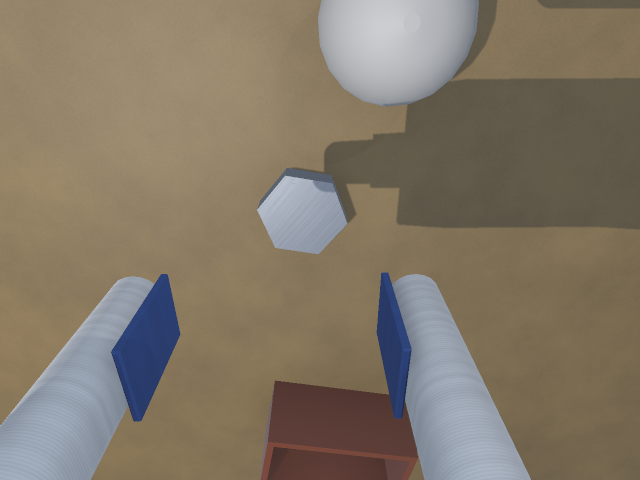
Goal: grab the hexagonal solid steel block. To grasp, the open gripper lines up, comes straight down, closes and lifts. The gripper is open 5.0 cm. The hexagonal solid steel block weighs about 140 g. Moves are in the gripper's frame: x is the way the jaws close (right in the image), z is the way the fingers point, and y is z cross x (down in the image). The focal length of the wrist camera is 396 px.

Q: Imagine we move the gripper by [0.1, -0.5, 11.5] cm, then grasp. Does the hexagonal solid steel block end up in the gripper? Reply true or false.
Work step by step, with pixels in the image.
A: Open fingertips: [247, 157] and [348, 156]
Their height above the table: 0.3 cm
Way in: clear.
The fingers overlap it by 1.0 cm from their tips.
They meet a corner or a slope.
That's too steep for friction to hold.
Answer: false
